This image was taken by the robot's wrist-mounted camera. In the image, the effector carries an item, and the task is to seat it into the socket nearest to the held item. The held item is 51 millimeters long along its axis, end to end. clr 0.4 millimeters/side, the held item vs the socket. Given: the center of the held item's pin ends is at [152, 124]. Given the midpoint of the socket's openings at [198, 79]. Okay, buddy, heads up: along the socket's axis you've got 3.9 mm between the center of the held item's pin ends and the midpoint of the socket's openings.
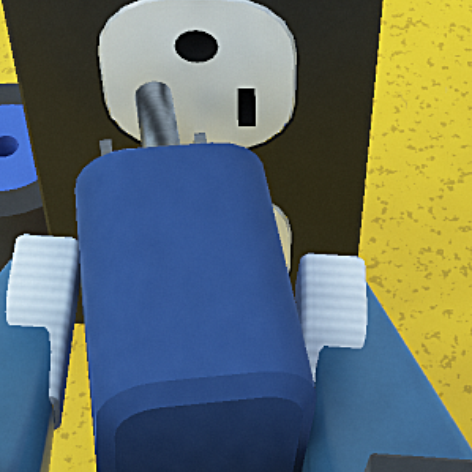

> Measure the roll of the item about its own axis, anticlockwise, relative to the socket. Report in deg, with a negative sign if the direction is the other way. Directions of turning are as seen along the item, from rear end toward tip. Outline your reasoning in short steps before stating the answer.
Across its tip, its midline runs from [99, 128] to [205, 120]
Matched to the socket, that would run from [99, 130] to [205, 117]
So it's rolled about 4° clockwise
Final answer: -4
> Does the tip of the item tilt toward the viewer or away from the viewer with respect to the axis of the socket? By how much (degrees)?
away, 1 degree
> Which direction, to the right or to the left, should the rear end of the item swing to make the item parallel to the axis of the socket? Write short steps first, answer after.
Tip at [152, 124]
50 mm back along its center line: [204, 464]
If it were straight, that would be at [114, 469]
The difference has a component of 89.2 px to the right
At about 9.6 px/mm, that's 89.2 / 9.6 = 9.3 mm
Its rear end leans asin(9.3 / 50) = 11° that way, so its tip points to the left
Final answer: left
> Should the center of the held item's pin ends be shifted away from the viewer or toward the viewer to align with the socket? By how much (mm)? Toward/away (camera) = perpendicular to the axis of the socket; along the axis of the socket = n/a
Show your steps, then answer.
Tip at [152, 124], socket at [198, 79]
Gap along the axis ≈ 3.9 mm
Pushed straight in, it lands at [154, 103]
Its miss has a component of 27.7 px away from the viewer
Scale that way ≈ 5.33 px/mm
Offset = 27.7 / 5.33 = 5.2 mm
Final answer: toward, 5.2 mm
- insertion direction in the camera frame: [0.06, -0.72, 0.69]
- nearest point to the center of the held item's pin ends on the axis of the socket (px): [196, 100]
